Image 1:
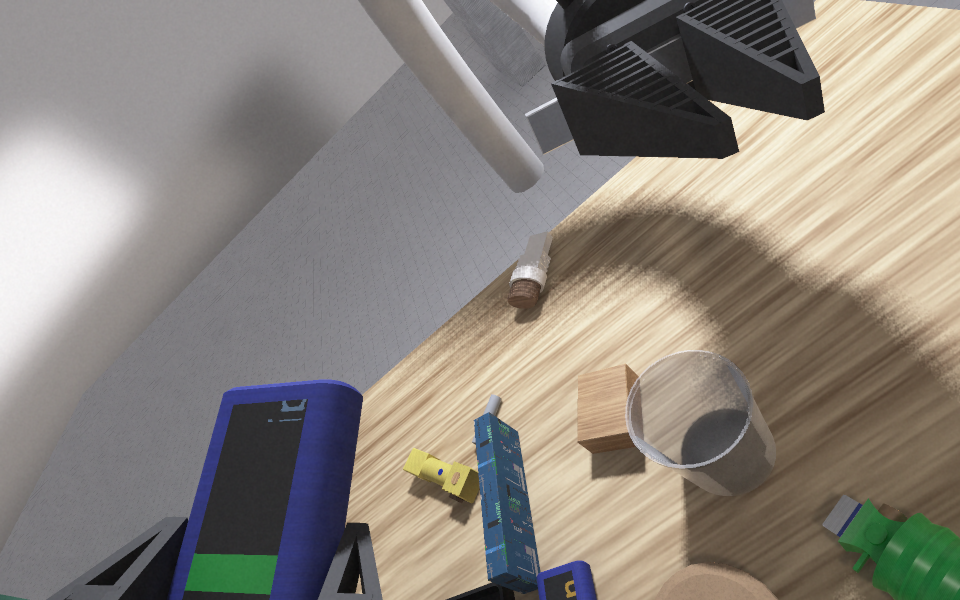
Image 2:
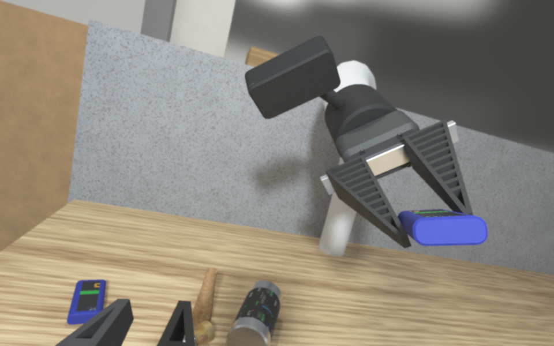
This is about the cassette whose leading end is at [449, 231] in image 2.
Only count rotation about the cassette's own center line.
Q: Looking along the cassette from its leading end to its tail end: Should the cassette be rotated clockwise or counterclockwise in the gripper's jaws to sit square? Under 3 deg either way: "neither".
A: counterclockwise
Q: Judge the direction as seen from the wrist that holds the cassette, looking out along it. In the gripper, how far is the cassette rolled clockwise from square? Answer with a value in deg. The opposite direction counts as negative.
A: -19
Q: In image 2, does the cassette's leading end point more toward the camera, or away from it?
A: toward
